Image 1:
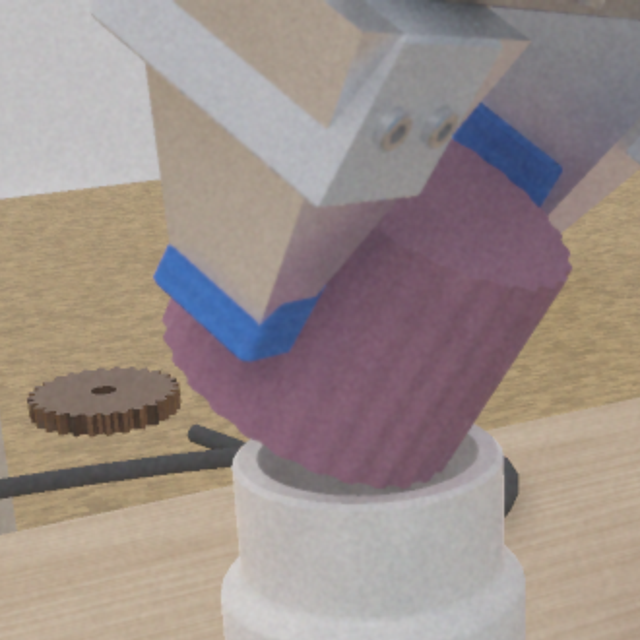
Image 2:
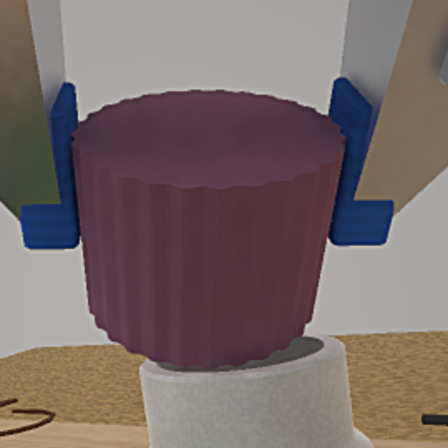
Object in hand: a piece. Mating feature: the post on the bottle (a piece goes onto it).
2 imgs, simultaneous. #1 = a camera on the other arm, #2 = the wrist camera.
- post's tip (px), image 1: (367, 451)
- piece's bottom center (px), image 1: (311, 380)
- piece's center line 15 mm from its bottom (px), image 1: (364, 286)
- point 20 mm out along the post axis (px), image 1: (361, 304)
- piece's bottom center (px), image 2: (199, 293)
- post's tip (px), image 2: (238, 351)
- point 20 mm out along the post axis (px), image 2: (224, 238)
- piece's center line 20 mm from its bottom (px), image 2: (203, 192)
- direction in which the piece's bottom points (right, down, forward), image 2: [0.02, 0.79, 0.61]
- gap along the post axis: 10.8 mm
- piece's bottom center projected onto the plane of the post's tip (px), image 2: (207, 351)
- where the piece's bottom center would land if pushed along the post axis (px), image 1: (316, 458)

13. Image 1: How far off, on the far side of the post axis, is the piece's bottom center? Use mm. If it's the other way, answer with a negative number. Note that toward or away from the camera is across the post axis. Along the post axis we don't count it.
-1.6

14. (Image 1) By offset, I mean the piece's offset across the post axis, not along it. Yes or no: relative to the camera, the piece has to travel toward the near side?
No

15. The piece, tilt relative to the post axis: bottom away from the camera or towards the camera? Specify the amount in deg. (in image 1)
13° away

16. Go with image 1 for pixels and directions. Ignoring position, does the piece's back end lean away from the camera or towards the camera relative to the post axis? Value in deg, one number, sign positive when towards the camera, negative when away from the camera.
13

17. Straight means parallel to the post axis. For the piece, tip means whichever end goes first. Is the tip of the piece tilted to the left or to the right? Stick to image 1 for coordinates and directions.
The tip is tilted to the left.

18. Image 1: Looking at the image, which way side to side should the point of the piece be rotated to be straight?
Right

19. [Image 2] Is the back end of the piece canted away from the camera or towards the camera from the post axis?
towards

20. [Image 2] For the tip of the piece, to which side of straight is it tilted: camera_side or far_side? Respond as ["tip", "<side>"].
["tip", "far_side"]
